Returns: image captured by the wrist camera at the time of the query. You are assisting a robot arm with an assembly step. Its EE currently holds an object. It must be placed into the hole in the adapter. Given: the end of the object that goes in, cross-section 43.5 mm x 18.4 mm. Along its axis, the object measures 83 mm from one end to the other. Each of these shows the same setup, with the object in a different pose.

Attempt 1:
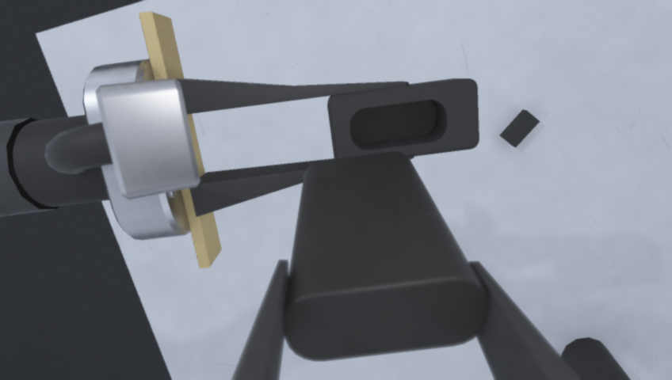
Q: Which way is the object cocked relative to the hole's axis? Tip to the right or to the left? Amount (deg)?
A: 0°

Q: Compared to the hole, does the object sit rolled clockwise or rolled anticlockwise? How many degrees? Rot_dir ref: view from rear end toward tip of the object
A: 0°
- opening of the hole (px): [398, 125]
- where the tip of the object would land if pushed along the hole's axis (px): [354, 162]

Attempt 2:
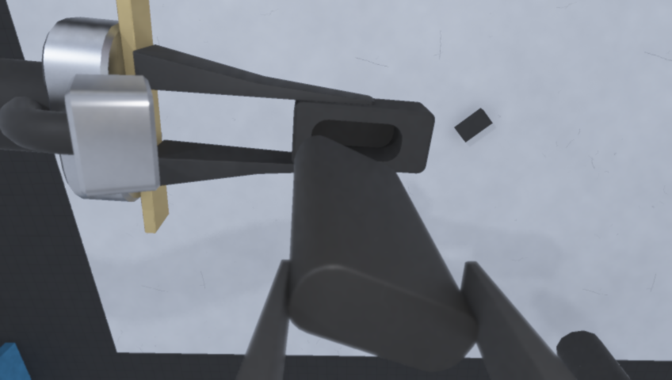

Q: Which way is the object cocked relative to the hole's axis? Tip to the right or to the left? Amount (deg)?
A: left, 1°

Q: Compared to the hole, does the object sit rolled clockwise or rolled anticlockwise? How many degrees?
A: clockwise, 22°
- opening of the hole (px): [356, 141]
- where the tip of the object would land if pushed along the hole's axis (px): [341, 140]

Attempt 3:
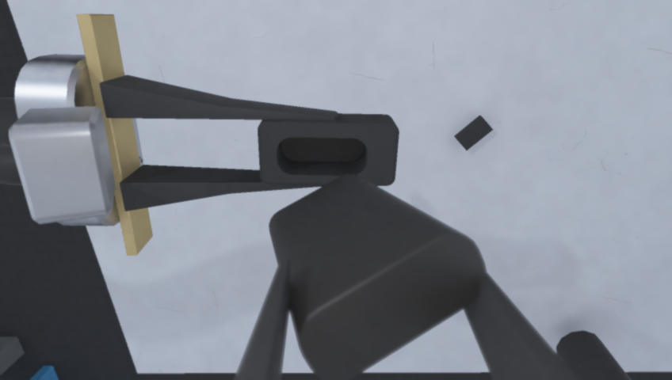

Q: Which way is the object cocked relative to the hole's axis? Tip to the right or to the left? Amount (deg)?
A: left, 12°

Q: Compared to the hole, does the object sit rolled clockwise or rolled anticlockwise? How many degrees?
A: anticlockwise, 27°
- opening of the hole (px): [322, 156]
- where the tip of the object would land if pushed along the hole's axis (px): [321, 174]
